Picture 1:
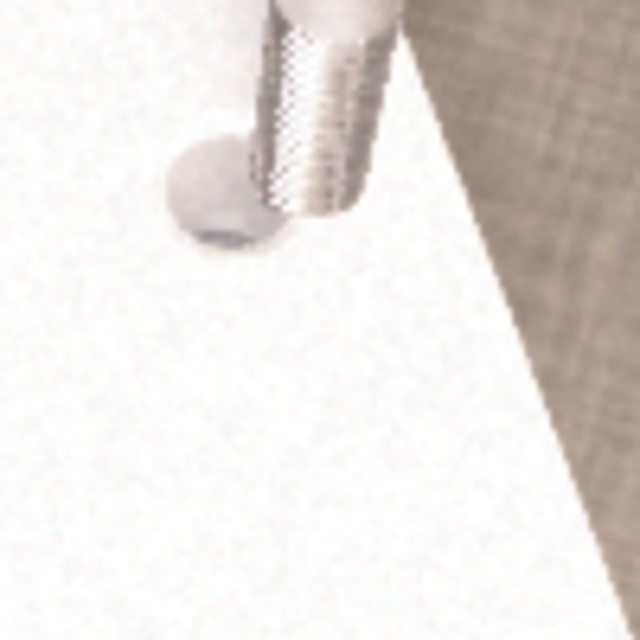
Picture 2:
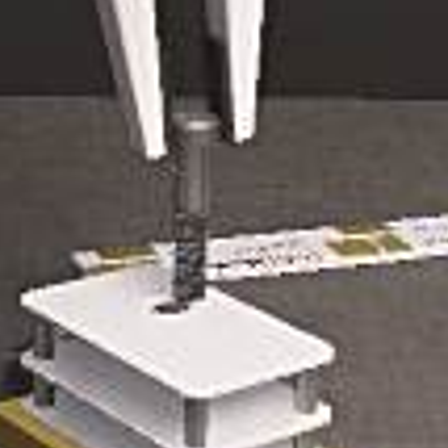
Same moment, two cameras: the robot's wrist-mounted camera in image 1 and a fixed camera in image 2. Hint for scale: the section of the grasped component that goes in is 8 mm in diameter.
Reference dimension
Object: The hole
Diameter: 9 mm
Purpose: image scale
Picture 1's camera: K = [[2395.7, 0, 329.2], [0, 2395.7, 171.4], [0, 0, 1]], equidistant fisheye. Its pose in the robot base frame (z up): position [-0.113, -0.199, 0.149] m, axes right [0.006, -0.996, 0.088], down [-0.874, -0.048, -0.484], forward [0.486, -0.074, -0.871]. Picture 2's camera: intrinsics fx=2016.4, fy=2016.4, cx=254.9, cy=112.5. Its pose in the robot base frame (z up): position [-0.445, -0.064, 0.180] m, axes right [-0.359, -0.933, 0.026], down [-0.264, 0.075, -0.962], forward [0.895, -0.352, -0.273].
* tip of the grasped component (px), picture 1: (308, 174)
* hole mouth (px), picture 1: (230, 182)
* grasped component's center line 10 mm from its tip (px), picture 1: (321, 95)
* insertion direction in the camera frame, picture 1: [-0.09, 0.48, 0.87]
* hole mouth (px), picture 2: (169, 304)
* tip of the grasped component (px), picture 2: (189, 297)
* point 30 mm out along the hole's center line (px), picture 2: (171, 179)
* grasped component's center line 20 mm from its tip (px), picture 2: (191, 214)
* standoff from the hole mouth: 1.0 mm
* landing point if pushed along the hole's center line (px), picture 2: (189, 301)
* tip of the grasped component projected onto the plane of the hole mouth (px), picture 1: (307, 181)

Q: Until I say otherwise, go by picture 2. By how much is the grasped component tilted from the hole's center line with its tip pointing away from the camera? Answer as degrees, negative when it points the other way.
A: 0.0

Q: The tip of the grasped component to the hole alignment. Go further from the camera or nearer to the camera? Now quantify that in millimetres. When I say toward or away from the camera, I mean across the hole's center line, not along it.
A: 2.0 mm nearer

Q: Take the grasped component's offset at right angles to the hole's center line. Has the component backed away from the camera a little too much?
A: Yes

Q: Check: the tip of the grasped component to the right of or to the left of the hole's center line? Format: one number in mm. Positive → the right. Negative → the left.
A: 4.6

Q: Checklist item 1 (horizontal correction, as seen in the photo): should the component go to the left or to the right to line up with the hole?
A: Left
